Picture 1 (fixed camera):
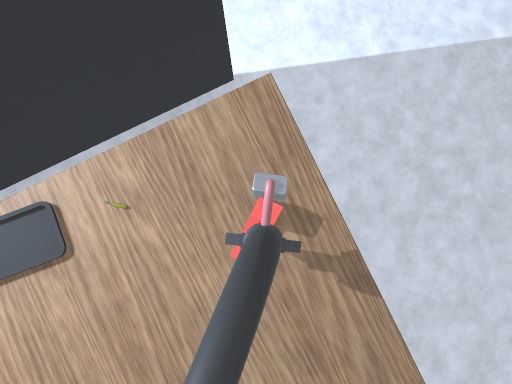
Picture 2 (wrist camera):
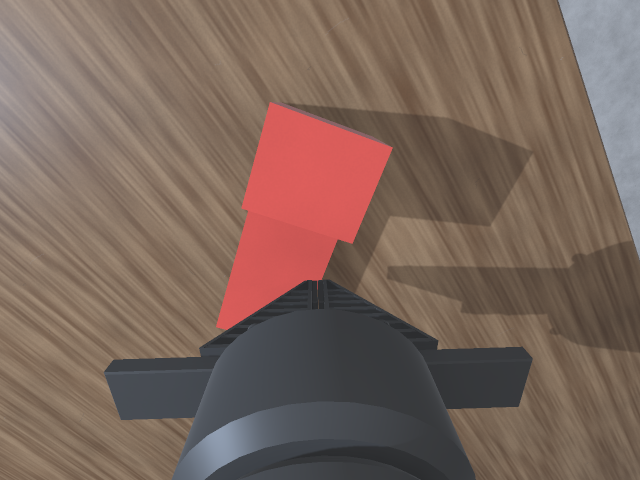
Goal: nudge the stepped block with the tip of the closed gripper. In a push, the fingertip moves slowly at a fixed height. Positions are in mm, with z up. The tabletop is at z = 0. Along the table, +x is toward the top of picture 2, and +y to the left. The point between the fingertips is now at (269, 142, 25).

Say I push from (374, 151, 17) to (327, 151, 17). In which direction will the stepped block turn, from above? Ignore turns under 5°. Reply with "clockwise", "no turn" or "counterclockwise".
no turn
